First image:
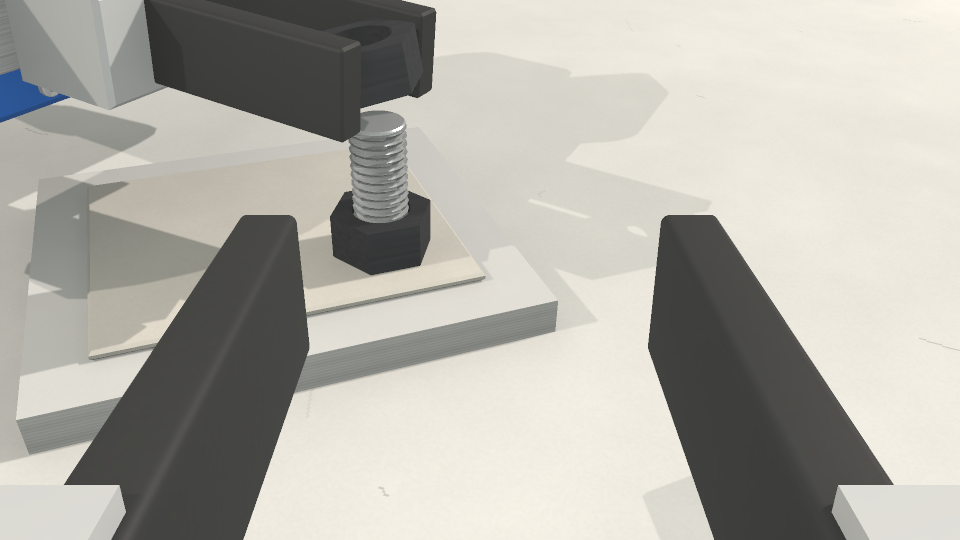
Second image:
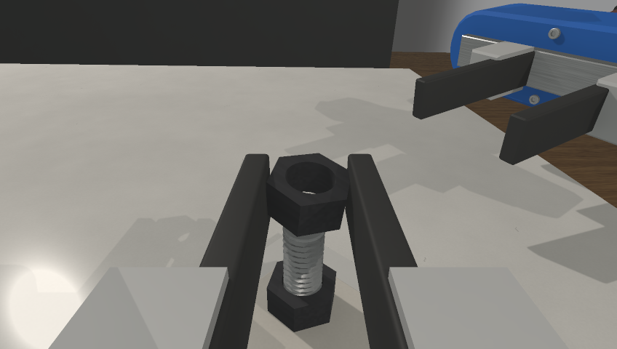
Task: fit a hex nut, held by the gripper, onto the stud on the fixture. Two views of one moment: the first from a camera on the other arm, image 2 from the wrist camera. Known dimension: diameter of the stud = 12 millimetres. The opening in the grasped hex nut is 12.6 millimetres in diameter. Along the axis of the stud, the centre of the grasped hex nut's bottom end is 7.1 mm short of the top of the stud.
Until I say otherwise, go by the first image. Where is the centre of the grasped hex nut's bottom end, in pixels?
(370, 87)

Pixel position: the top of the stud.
(376, 121)

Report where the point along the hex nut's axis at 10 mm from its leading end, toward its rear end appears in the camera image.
(359, 37)

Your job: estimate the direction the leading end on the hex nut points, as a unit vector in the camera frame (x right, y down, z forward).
[0.14, 0.83, 0.54]

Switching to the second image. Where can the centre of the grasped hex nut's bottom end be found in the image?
(306, 207)

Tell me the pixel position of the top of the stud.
(304, 226)

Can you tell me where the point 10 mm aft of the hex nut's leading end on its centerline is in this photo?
(310, 177)

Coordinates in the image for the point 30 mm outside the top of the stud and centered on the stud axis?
(307, 124)

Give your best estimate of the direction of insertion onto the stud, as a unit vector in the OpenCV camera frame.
[-0.03, 0.87, 0.49]

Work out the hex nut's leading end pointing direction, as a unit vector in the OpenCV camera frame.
[-0.10, 0.79, 0.60]

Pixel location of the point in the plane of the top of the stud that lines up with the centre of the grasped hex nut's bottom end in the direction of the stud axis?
(305, 228)

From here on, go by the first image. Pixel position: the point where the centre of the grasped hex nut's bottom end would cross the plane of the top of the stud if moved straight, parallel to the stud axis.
(372, 121)

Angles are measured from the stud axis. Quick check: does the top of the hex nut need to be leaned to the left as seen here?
No.

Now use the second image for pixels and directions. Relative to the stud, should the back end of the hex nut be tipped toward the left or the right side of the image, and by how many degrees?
Toward the left side, 4 degrees

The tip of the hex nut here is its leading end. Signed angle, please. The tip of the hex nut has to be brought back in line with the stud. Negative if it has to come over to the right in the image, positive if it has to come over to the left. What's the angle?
-4°
